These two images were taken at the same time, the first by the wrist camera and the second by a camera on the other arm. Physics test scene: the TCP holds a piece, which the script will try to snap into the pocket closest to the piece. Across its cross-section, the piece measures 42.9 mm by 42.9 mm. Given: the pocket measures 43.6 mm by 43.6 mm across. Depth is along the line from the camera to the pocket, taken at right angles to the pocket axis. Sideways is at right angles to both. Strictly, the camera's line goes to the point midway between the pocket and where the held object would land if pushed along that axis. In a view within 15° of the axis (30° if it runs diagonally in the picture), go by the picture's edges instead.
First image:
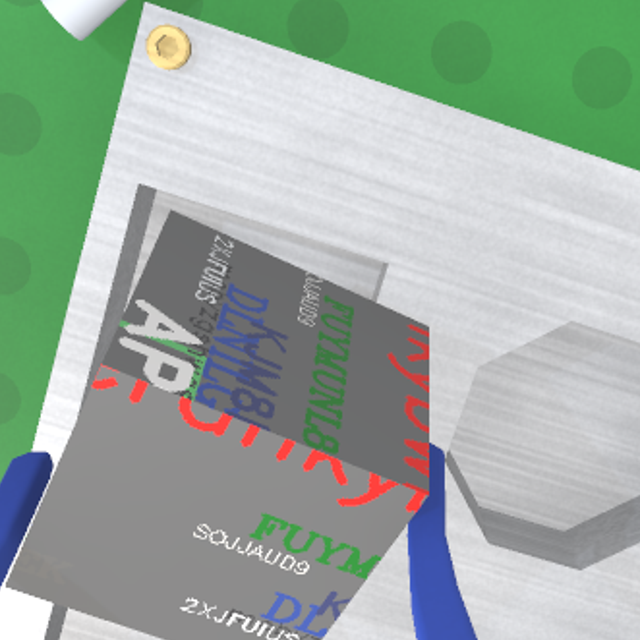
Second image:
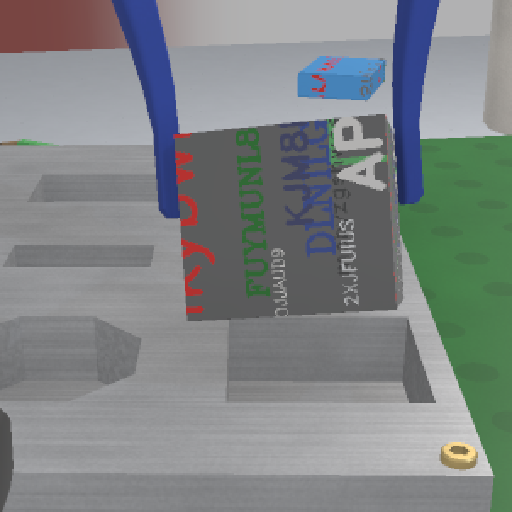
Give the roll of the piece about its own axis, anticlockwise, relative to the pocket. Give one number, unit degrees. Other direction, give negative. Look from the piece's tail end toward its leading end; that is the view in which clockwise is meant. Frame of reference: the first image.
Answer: -10
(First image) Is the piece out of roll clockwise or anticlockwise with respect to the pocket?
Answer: clockwise
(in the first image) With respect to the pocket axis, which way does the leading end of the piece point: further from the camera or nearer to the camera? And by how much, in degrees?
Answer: 20° nearer
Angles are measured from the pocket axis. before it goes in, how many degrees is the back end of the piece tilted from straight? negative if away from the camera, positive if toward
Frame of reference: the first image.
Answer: -20°
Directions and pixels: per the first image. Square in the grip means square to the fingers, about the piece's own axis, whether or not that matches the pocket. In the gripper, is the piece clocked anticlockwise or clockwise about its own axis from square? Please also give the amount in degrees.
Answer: 30° clockwise
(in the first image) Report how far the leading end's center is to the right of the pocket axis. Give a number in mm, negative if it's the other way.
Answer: 4.9
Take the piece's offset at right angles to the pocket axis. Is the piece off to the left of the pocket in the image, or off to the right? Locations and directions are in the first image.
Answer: It's off to the right.
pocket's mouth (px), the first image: (230, 343)
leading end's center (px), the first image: (249, 370)
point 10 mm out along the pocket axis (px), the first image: (221, 358)
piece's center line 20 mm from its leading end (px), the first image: (230, 450)
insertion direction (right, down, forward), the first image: [-0.04, -0.25, 0.97]
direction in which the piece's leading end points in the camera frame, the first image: [0.01, -0.58, 0.81]
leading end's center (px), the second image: (302, 309)
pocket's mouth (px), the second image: (323, 356)
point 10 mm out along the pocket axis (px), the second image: (325, 316)
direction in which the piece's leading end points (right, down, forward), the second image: [0.07, 1.00, 0.06]
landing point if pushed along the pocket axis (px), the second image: (301, 356)
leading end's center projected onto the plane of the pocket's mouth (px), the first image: (258, 352)
